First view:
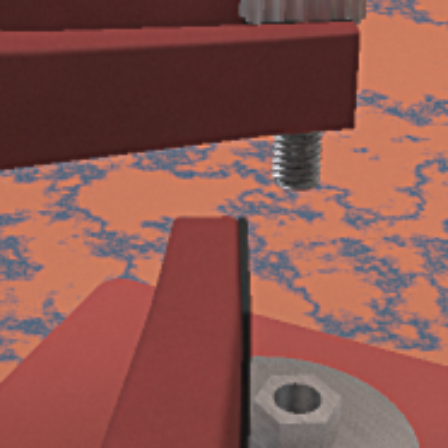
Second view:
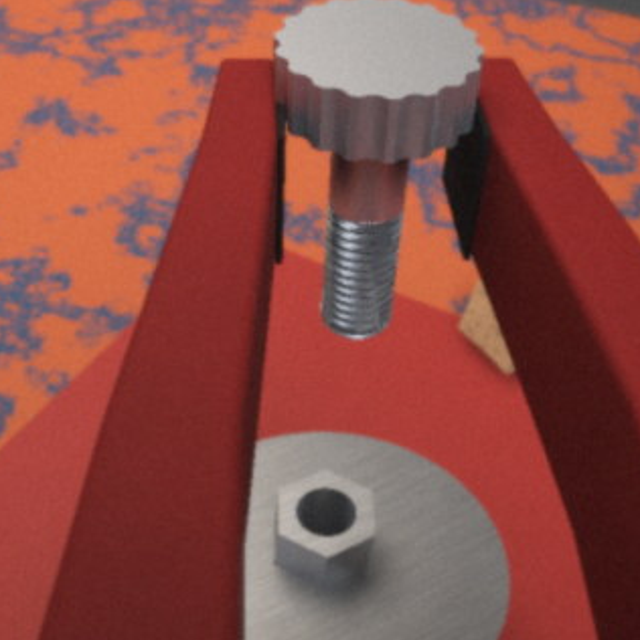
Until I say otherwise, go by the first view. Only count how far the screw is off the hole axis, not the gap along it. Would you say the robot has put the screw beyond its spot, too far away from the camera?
Yes
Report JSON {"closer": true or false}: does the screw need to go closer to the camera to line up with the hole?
{"closer": true}
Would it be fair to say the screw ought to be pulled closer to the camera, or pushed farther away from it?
pulled
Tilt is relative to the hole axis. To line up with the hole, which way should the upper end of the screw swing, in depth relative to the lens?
Toward the lens
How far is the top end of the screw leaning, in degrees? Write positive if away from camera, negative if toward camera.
+2°
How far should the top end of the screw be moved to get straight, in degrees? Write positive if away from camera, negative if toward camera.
-2°
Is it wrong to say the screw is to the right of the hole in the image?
Yes
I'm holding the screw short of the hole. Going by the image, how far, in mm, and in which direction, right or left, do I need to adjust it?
4.1 mm, right
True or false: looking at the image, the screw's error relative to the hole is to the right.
False
